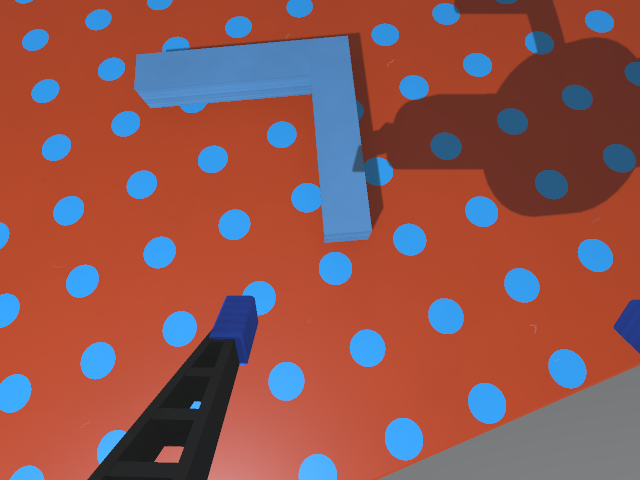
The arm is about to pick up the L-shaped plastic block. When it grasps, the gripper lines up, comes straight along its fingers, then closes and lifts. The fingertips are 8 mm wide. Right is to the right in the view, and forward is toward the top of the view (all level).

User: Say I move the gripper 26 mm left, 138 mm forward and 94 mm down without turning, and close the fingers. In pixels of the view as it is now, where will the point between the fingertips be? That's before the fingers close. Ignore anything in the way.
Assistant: [334, 107]

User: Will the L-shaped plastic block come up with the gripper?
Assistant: Yes.

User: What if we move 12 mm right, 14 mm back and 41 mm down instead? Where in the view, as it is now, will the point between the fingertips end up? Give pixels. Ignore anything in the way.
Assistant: [434, 349]

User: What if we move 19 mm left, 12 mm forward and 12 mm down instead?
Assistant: [361, 274]

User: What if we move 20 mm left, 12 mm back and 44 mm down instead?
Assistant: [354, 343]

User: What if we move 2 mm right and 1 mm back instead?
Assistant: [441, 316]
